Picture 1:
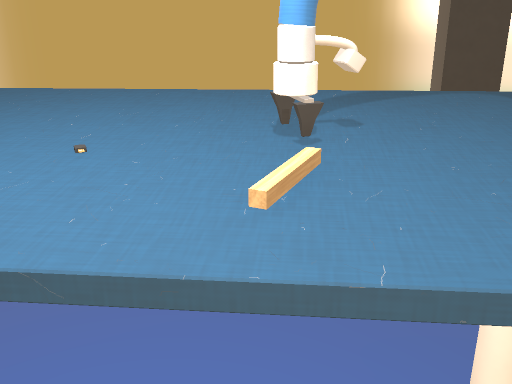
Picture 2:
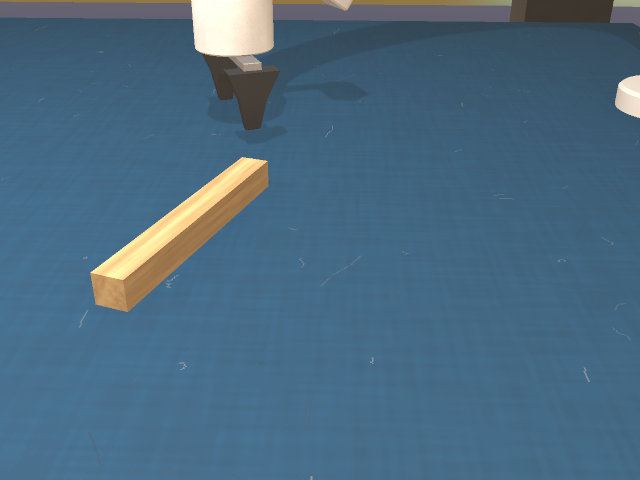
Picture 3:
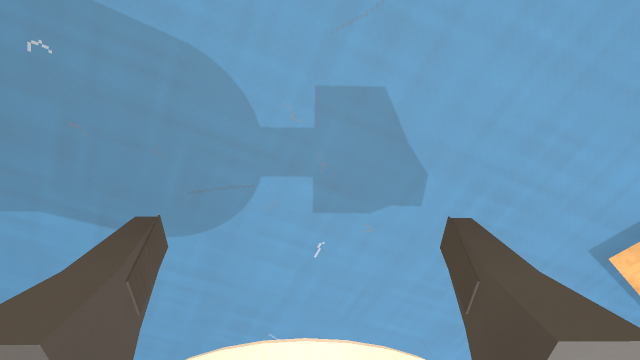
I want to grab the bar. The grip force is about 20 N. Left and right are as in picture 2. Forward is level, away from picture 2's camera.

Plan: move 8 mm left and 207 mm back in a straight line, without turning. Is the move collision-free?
No.
